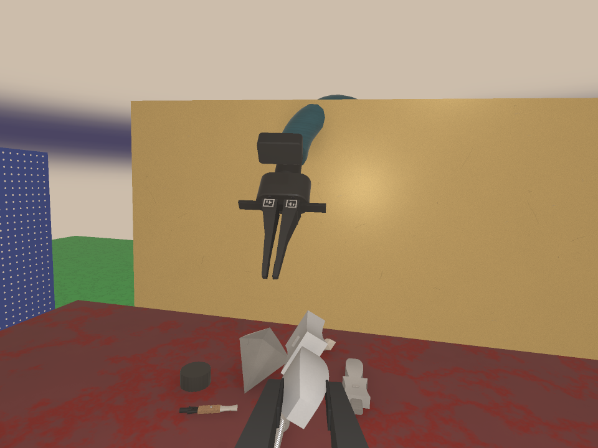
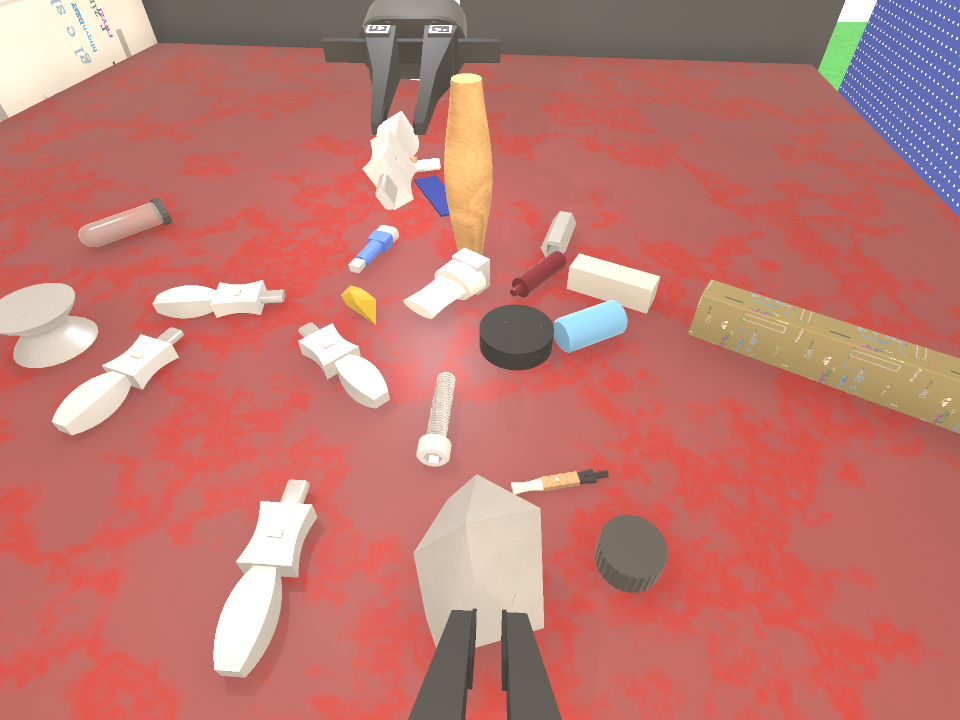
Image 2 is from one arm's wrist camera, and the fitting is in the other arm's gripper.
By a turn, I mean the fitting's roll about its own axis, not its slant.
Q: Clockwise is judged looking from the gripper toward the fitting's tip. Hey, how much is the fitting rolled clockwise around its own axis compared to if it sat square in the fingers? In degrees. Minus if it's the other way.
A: 29.8
